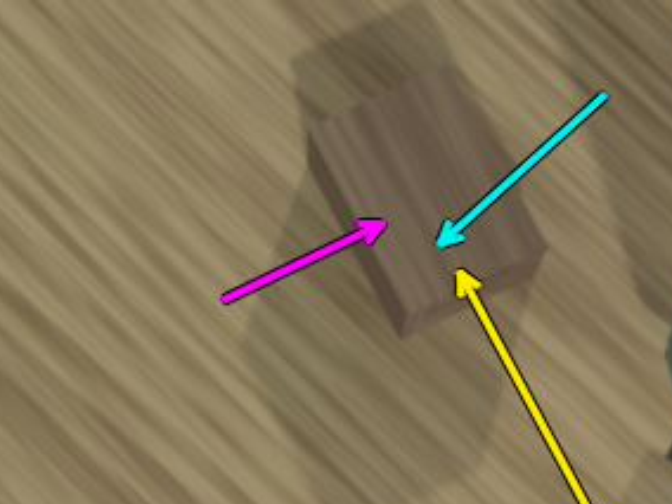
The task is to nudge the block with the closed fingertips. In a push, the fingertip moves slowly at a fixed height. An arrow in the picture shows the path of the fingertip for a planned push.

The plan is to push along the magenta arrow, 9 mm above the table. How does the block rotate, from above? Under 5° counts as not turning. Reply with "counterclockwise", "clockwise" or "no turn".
no turn
